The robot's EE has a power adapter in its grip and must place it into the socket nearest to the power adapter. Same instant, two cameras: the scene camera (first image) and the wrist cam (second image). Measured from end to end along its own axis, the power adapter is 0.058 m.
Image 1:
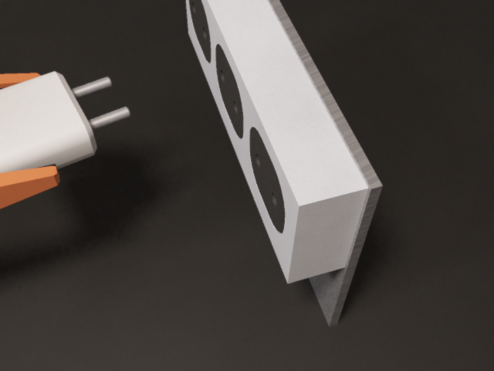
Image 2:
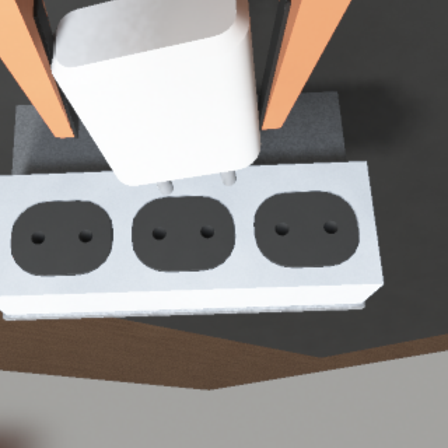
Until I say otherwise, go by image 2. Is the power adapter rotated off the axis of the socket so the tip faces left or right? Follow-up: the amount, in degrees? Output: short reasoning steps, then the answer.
Tip at (197, 185)
50 mm back along its center line: (153, 56)
If it were straight, that would be at (204, 48)
The difference has a component of 50.7 px left
At about 4.96 px/mm, that's 50.7 / 4.96 = 10.2 mm
Its rear end leans asin(10.2 / 50) = 12° that way, so its tip points right
=> 12 degrees right

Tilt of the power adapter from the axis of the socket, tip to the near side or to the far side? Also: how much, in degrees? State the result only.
1 degree to the far side

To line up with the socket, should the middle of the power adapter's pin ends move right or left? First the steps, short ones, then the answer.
Tip at (197, 185), socket at (183, 232)
Gap along the axis ≈ 44.3 mm
Pushed straight in, it lands at (194, 247)
Its miss has a component of 11.7 px right
Scale that way ≈ 2.55 px/mm
Offset = 11.7 / 2.55 = 4.6 mm
=> left

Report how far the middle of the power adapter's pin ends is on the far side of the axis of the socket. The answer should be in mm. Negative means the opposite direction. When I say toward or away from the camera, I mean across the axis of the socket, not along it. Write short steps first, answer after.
Image 2: tip at (197, 185), socket at (183, 232)
Image 1: tip at (119, 96), socket at (228, 91)
Let g be the gap along the axis, d the offset away from image 2's camera, and s the offset to the right in image 2
s ≈ 4.6 mm
In image 2 it looks 14.0 mm out along the axis: 0.44 g + 0.9 d - 0.02 s = 14.0
In image 1 it looks 43.1 mm out along the axis: 0.98 g + 0.15 d + 0.13 s = 43.1
Solving: g = 44.3 mm, d = -6.0 mm
=> -6.0

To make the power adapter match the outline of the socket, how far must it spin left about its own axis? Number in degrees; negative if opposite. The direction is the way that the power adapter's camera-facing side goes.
0
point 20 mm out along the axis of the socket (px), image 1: (182, 101)
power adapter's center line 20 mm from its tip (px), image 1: (71, 113)
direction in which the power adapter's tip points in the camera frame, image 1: [0.87, -0.38, 0.31]
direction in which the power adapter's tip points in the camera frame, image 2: [0.24, 0.22, 0.95]
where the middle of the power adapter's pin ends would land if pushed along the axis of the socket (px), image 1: (225, 73)

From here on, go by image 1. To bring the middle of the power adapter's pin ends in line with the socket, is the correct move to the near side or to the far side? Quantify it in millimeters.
1.5 mm to the far side

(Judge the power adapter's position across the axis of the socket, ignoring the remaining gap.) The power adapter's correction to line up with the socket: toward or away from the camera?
Away
